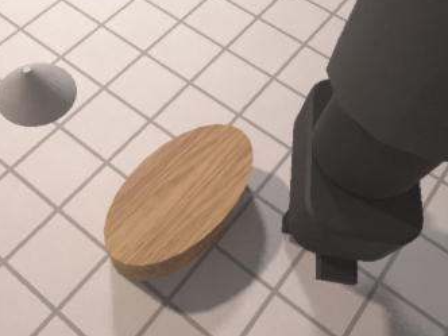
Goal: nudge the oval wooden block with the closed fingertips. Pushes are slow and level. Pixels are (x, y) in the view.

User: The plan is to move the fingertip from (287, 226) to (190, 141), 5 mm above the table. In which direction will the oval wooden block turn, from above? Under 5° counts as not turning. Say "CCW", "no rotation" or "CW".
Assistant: CCW
